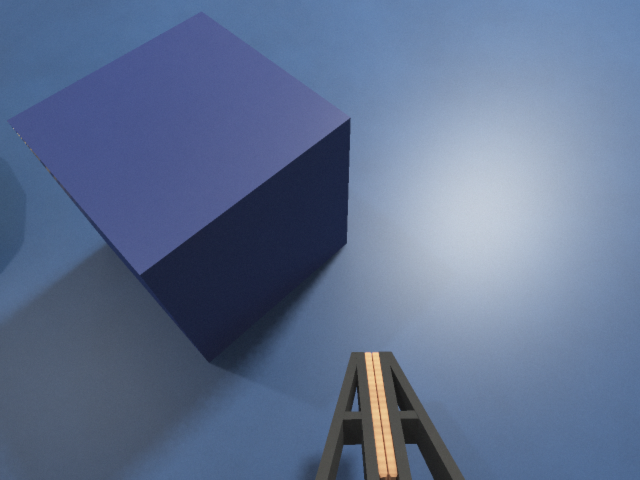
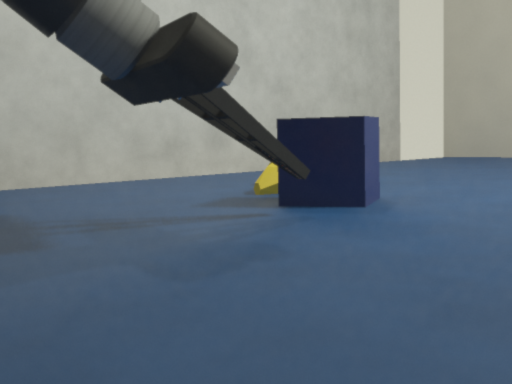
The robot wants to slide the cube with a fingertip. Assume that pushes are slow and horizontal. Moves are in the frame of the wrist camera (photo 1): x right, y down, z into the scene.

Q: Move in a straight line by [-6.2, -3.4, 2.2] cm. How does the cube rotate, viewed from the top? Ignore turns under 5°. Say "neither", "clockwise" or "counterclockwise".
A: clockwise

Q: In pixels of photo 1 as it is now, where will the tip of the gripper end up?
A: [166, 238]

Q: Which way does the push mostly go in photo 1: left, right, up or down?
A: left

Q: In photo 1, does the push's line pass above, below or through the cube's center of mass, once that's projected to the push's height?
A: Below it

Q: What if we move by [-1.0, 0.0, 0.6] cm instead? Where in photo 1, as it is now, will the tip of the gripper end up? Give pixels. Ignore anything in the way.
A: [333, 357]
